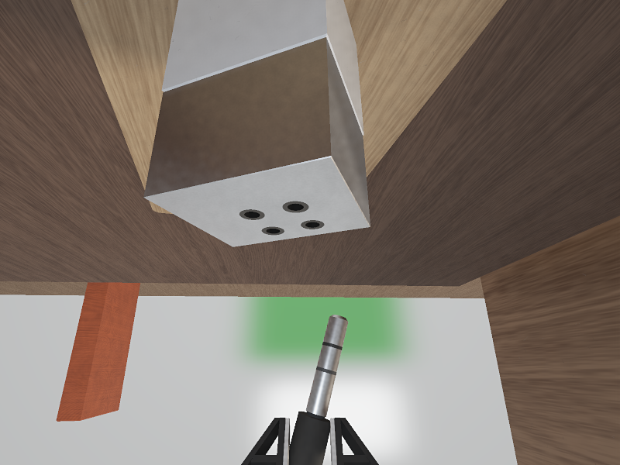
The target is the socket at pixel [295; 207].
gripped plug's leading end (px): (339, 316)
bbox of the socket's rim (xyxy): [287, 203, 303, 210]
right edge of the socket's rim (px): (303, 206)
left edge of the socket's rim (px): (287, 207)
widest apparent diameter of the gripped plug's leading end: 14 px
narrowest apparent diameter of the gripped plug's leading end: 2 px
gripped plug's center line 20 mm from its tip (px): (323, 381)
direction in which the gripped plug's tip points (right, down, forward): [0.27, -0.90, 0.35]
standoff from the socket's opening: 46 mm
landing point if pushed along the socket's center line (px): (334, 192)
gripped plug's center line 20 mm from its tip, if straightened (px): (342, 383)

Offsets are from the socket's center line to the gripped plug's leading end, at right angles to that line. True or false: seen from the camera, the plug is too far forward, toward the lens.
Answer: True

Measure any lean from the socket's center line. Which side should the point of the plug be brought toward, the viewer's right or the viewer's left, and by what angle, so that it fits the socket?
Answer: The viewer's left, 16°
